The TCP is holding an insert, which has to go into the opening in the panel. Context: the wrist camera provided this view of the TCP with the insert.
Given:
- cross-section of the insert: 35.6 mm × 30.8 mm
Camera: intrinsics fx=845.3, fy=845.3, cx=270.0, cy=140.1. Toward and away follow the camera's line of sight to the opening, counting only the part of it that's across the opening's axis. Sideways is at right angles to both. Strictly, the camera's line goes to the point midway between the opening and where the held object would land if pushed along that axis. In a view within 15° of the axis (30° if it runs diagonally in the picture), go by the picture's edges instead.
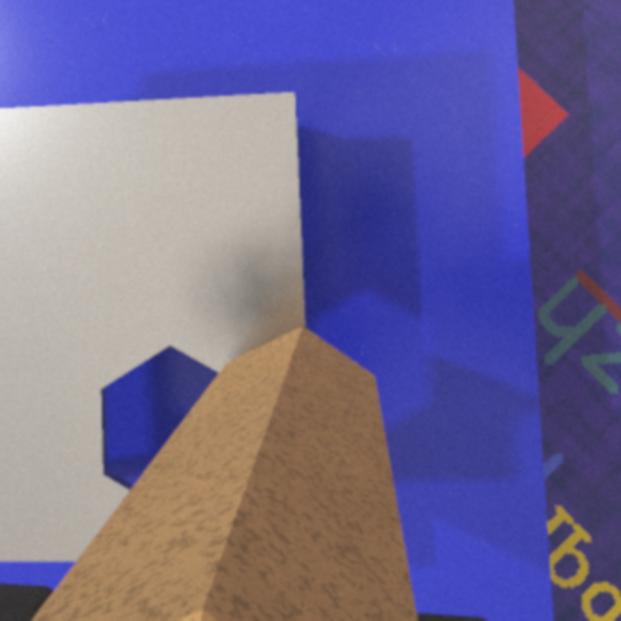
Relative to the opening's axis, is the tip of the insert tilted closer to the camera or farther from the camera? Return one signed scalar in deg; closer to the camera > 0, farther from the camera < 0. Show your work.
Tip at (297, 411)
50 mm back along its center line: (279, 492)
If it were straight, that would be at (269, 493)
The difference has a component of 6.8 px closer to the camera
At about 6.69 px/mm, that's 6.8 / 6.69 = 1.0 mm
Its tail end leans asin(1.0 / 50) = 1° that way, so its tip points farther from the camera
Final answer: -1
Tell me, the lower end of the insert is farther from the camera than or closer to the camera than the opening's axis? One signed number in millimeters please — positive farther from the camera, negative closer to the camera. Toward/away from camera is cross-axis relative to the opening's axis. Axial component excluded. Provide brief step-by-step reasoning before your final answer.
Tip at (297, 411), opening at (172, 430)
Gap along the axis ≈ 0.6 mm
Pushed straight in, it lands at (297, 410)
Its miss has a component of 86.8 px closer to the camera
Scale that way ≈ 4.75 px/mm
Offset = 86.8 / 4.75 = 18.3 mm
Final answer: -18.3
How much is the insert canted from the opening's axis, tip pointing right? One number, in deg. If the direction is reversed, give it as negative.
-1
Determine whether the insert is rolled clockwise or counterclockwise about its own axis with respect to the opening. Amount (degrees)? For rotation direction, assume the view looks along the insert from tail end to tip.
6° clockwise
